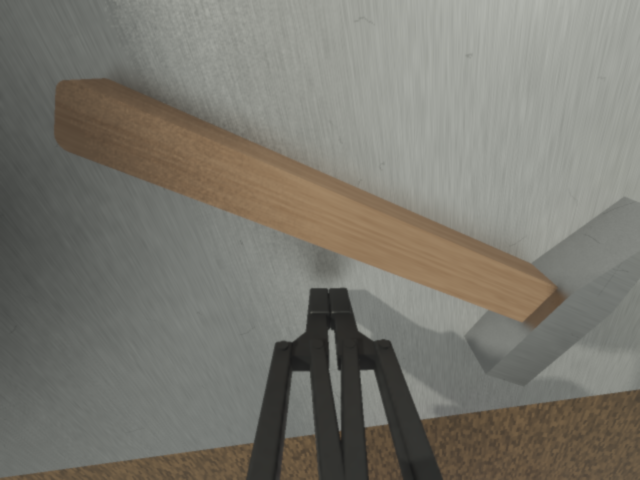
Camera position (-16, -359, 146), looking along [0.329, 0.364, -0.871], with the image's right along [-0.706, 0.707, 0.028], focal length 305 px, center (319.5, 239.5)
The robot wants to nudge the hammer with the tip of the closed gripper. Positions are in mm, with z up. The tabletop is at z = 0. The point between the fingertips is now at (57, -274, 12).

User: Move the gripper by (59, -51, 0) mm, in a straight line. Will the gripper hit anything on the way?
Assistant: No.

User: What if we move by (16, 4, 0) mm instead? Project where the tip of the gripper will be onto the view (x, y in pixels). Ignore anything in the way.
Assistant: (312, 315)

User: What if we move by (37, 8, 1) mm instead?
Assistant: (294, 339)
